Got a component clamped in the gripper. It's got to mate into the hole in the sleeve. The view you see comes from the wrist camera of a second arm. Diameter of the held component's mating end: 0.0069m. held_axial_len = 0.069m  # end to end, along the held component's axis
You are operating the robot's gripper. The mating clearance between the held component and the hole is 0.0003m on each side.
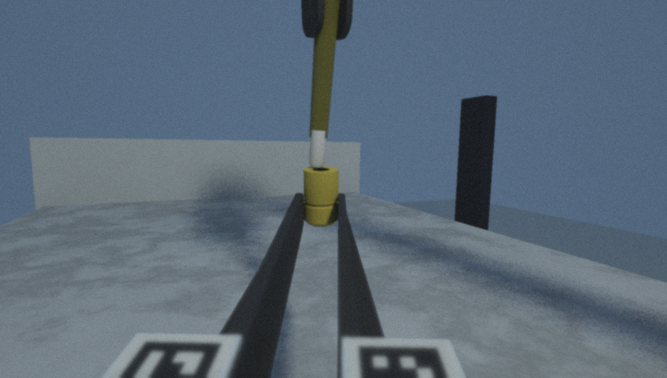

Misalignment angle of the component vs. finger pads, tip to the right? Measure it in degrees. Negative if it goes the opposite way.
-6

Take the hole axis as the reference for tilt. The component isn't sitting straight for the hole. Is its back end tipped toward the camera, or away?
Away

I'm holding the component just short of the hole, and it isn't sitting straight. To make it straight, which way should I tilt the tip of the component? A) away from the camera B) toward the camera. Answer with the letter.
A

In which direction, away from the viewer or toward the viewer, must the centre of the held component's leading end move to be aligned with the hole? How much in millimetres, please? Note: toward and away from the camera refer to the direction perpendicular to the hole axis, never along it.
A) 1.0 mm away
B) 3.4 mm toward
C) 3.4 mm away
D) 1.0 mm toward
B

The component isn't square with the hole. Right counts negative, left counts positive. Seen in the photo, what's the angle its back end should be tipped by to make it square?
4°

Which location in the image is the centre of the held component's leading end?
[316, 166]

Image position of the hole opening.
[321, 169]

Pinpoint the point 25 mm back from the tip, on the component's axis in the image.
[320, 108]

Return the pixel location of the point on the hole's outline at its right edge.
[329, 169]

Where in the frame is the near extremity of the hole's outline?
[321, 171]

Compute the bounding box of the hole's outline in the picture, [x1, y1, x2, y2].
[312, 167, 329, 171]

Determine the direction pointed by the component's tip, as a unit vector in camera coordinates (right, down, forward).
[-0.07, 0.98, 0.16]

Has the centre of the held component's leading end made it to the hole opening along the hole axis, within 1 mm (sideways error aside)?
Yes

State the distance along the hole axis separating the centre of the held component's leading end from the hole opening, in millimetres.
0.4 mm

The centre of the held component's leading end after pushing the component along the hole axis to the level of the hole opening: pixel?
[316, 167]

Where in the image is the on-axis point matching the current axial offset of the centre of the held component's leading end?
[320, 168]
